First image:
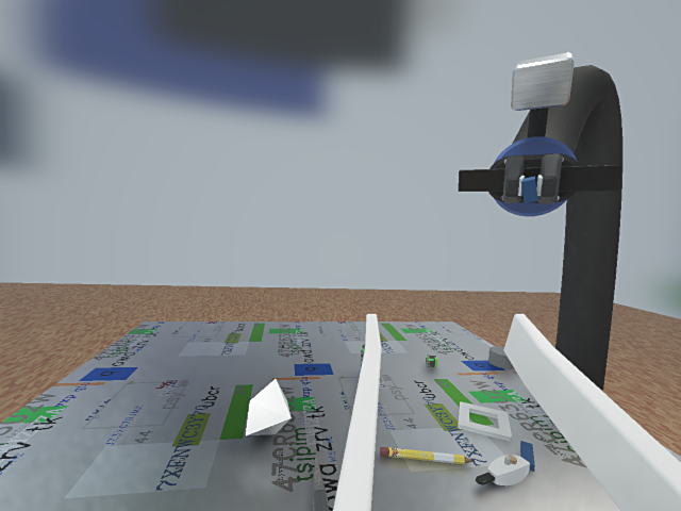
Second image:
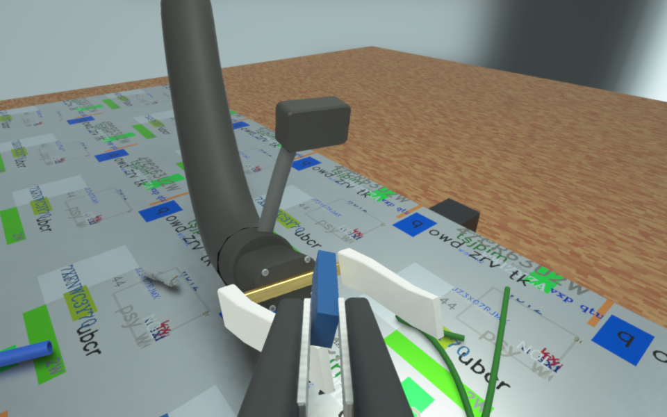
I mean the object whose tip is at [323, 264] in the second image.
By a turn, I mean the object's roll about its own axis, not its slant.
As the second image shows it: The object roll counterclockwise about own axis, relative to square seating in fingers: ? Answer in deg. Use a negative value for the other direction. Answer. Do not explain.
-13

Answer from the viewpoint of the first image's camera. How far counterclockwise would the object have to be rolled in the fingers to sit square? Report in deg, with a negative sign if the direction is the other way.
-13

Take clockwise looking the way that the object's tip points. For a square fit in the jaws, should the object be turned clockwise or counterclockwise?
Counterclockwise
